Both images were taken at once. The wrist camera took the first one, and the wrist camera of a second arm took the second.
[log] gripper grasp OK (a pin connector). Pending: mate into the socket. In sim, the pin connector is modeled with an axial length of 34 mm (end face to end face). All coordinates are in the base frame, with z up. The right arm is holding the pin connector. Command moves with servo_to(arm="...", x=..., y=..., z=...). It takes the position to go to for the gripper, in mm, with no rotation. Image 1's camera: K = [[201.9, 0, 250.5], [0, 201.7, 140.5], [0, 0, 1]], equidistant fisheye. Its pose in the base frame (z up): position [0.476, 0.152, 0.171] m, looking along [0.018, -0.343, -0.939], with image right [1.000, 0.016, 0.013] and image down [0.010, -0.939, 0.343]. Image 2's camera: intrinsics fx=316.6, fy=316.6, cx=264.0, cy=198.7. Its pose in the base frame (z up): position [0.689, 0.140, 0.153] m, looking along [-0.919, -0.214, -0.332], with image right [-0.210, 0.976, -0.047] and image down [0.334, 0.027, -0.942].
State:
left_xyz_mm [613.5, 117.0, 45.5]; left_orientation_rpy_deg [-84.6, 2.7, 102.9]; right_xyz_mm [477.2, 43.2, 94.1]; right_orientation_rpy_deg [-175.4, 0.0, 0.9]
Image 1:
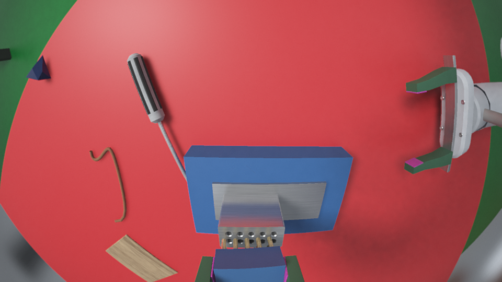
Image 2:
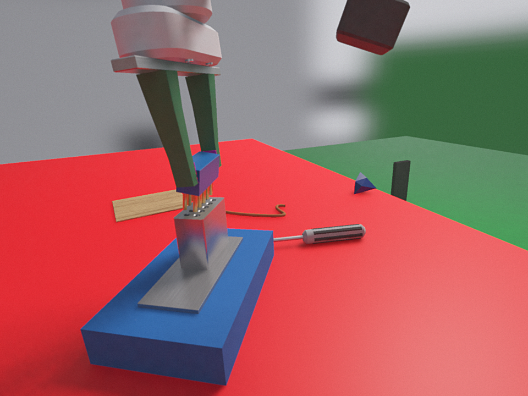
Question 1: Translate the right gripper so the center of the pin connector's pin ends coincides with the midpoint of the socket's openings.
servo_to(arm="right", x=480.4, y=46.0, z=90.8)
